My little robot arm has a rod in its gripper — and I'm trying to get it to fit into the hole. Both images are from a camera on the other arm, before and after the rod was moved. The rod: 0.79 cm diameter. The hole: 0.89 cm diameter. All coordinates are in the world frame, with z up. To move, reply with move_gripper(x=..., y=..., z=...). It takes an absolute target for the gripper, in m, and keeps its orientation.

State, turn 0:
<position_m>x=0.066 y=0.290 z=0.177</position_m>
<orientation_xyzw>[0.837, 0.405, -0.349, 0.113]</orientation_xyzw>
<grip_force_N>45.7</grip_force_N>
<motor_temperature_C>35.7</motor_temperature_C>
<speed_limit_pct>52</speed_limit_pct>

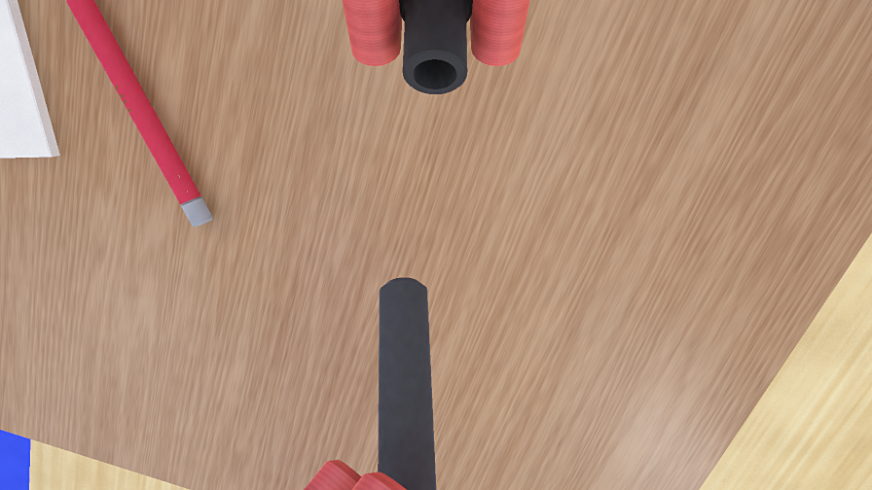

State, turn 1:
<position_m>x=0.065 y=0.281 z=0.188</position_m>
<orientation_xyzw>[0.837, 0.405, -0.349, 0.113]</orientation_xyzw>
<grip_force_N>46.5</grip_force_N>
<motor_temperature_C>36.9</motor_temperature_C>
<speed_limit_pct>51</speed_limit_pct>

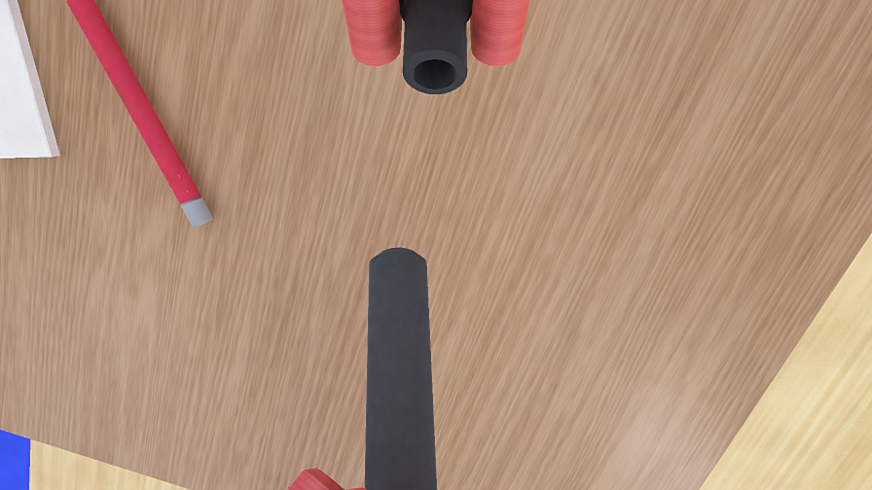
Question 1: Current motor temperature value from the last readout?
36.9 C
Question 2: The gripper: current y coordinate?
0.281 m
